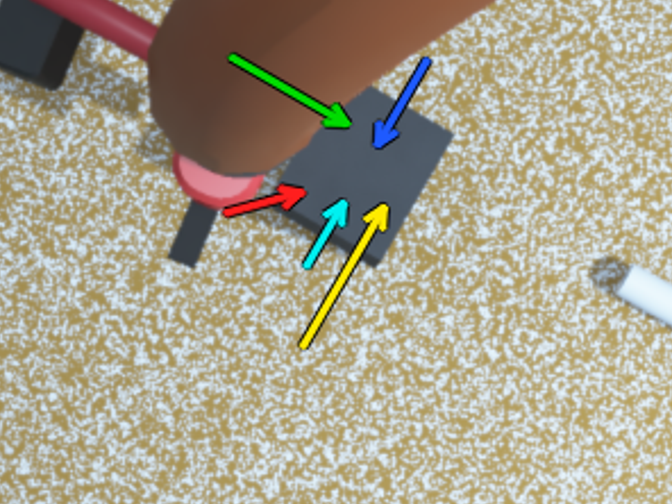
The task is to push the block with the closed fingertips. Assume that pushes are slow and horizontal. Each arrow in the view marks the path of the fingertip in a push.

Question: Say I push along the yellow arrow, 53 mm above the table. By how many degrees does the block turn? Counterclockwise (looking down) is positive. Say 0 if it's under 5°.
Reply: 19
